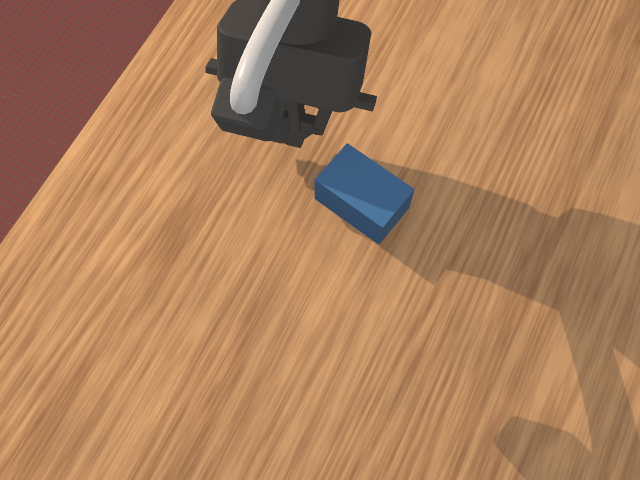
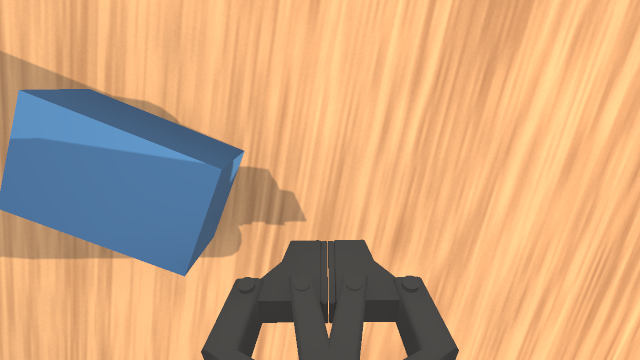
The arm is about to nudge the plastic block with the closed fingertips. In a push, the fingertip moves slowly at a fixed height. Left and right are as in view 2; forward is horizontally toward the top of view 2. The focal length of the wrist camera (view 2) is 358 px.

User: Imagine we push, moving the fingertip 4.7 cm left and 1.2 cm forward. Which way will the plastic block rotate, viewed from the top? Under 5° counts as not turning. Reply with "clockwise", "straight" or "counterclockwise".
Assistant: clockwise

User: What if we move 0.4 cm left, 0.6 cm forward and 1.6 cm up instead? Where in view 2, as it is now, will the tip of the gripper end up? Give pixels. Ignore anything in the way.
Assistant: (315, 257)

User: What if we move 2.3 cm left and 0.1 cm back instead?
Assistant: (257, 254)
